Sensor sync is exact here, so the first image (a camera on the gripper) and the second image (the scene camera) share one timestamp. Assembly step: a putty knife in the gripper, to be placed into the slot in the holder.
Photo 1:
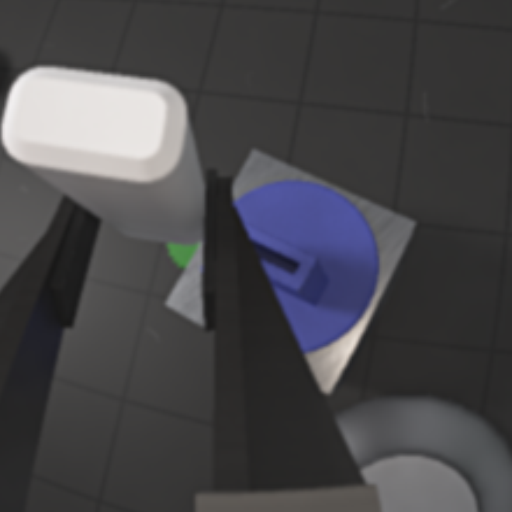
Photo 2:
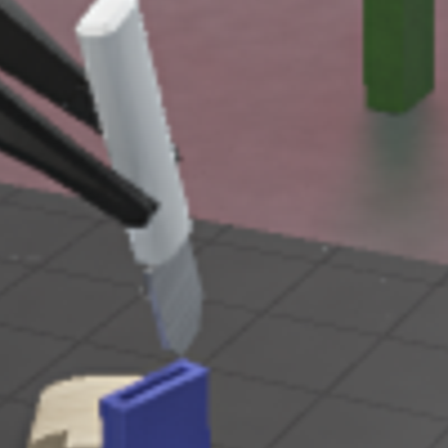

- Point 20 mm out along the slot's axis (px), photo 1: (239, 232)
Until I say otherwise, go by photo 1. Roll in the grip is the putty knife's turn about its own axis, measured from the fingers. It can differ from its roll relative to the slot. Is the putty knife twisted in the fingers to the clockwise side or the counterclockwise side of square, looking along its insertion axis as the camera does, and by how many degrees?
the clockwise side, 9 degrees
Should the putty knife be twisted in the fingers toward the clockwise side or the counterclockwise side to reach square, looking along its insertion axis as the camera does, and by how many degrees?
the counterclockwise side, 9 degrees
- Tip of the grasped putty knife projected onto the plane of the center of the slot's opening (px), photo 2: (188, 351)
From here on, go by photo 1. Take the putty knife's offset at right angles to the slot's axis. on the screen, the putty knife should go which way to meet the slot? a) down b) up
a
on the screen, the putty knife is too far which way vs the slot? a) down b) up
b
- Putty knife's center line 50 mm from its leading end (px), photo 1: (155, 206)
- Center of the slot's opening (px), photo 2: (153, 383)
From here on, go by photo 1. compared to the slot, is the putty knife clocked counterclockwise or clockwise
counterclockwise
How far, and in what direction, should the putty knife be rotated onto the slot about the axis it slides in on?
21 degrees clockwise
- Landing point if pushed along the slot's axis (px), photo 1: (180, 236)
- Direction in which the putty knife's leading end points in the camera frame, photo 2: [0.18, 0.80, 0.57]
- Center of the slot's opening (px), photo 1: (255, 248)
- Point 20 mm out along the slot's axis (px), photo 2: (150, 318)
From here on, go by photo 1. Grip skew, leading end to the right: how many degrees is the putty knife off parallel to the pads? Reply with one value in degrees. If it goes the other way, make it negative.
0
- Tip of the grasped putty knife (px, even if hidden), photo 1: (177, 234)
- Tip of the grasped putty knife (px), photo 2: (188, 343)
